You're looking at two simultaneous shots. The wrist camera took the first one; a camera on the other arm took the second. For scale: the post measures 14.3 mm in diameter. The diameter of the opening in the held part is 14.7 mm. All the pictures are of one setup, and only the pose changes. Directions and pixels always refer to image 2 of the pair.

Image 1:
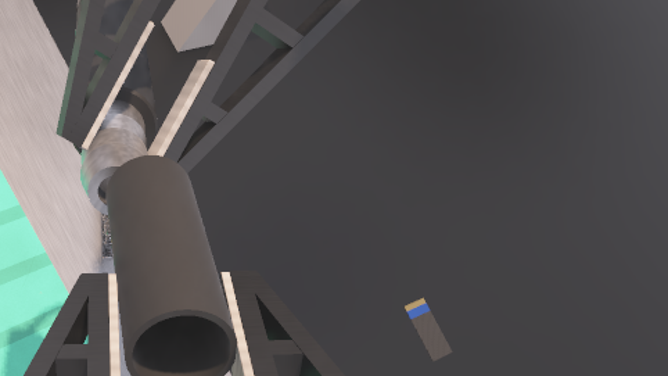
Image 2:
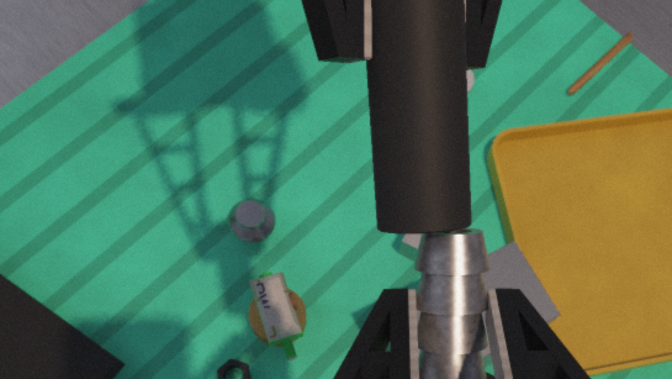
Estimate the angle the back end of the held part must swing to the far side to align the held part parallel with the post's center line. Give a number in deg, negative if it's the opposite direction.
0.5

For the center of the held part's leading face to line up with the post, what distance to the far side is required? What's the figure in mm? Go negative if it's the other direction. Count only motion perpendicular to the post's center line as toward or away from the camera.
3.9

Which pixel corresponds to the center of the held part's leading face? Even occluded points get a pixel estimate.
[424, 227]

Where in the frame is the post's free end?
[452, 230]

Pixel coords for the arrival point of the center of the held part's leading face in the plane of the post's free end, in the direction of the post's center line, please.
[424, 233]

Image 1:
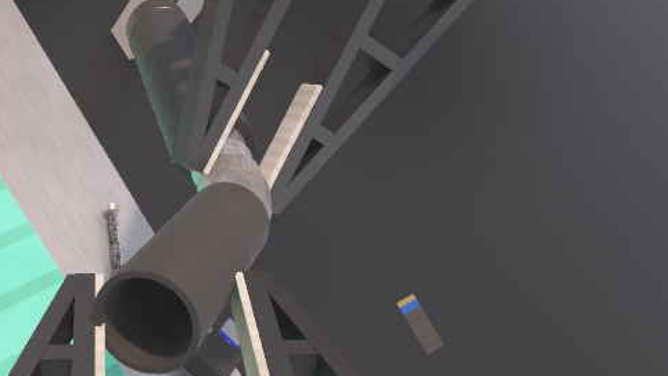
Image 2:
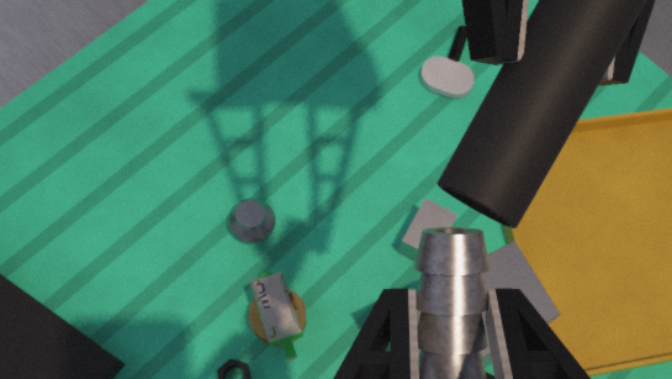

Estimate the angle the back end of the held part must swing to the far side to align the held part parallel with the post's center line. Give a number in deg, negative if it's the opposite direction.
-10.2

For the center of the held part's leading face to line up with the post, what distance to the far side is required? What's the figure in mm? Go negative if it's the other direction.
-2.1

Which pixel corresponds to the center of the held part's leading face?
[476, 206]

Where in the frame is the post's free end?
[452, 230]

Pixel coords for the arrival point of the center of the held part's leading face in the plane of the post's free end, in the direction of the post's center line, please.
[475, 229]
